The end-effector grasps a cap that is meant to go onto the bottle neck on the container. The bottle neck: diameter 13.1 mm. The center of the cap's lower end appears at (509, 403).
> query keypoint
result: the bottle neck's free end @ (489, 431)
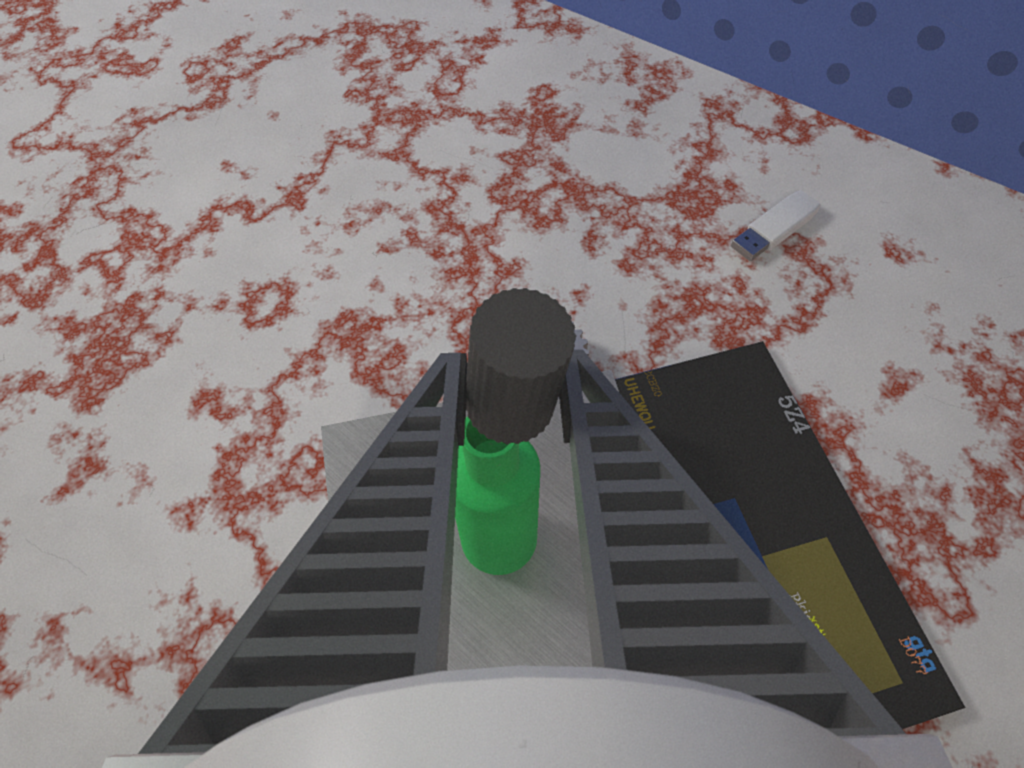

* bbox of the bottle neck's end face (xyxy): [460, 406, 518, 458]
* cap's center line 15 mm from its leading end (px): (516, 368)
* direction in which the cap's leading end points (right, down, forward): [-0.09, 0.47, 0.88]
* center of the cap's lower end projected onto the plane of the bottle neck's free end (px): (510, 430)
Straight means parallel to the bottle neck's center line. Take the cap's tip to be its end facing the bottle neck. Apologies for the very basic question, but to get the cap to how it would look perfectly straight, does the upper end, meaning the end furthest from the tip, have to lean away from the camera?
Yes
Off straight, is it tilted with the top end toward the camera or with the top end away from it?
Top toward
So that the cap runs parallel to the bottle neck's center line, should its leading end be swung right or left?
right
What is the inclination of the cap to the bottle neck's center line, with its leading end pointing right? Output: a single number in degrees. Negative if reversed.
-6
